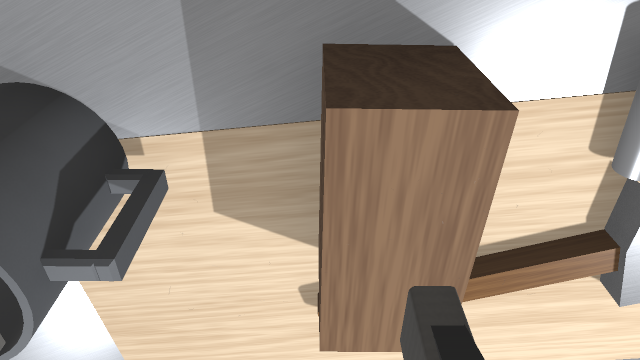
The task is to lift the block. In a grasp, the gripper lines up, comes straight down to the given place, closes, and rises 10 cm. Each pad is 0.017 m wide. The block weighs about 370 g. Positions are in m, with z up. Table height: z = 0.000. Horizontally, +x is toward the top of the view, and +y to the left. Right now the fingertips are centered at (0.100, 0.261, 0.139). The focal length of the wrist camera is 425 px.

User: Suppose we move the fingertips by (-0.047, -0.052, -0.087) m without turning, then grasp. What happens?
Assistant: It's held firmly, and lifts cleanly.
